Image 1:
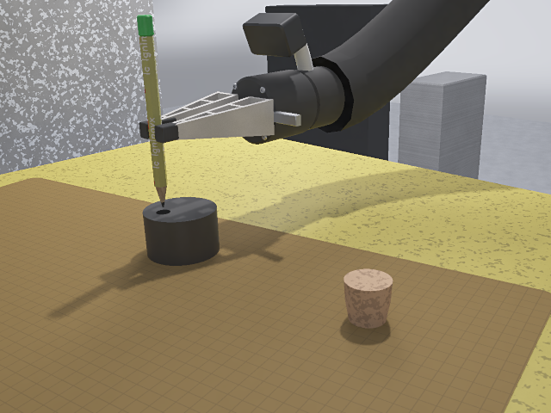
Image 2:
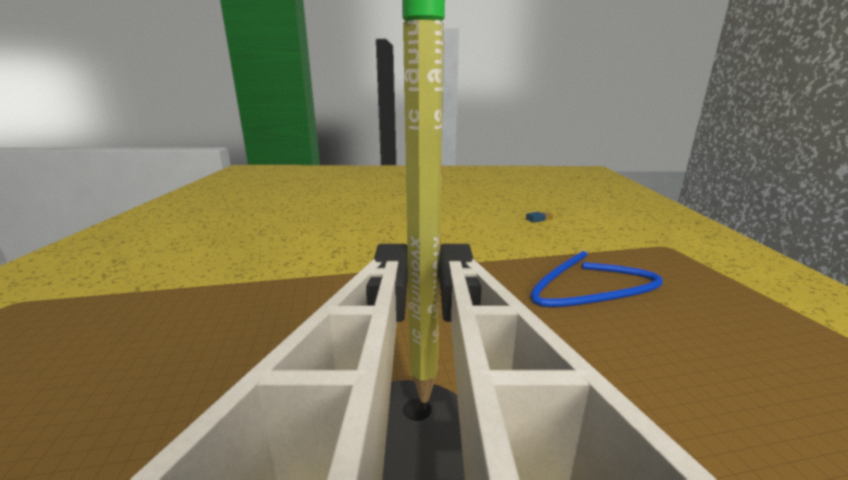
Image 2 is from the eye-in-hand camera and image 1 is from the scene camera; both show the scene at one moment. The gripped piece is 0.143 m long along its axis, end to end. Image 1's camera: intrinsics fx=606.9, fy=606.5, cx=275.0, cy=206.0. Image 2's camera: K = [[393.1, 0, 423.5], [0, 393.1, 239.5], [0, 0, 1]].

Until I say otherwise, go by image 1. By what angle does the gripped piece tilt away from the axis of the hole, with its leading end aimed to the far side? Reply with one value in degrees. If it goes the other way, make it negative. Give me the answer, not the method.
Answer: 0

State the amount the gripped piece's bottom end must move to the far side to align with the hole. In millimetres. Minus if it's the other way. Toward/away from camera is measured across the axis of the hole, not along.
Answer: -4

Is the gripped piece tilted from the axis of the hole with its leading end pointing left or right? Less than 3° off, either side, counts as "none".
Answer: none
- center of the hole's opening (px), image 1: x=163, y=212
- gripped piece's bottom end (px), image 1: x=163, y=207
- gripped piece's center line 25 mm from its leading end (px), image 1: x=160, y=176
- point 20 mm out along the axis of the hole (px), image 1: x=160, y=187
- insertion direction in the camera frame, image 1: [0.03, 0.94, 0.34]
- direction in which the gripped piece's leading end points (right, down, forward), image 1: [0.03, 0.94, 0.34]
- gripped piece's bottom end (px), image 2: x=424, y=408
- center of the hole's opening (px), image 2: x=417, y=409
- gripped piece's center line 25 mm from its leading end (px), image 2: x=424, y=354
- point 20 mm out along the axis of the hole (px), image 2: x=416, y=367
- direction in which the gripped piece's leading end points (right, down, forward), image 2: [0.00, 0.93, 0.38]
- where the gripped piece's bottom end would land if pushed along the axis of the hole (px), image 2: x=424, y=413
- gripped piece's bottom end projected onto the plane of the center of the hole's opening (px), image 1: x=163, y=210

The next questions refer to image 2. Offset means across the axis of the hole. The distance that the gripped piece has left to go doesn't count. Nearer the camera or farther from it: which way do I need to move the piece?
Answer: Farther from it.
